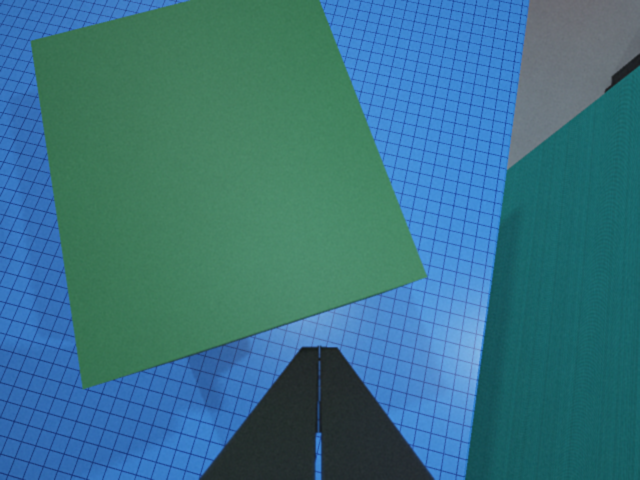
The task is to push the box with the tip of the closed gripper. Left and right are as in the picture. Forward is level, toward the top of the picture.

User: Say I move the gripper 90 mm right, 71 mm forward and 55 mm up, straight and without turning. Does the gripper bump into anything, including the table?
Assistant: Yes.

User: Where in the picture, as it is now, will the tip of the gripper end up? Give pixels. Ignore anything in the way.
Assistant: (596, 154)

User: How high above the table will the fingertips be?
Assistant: 121 mm
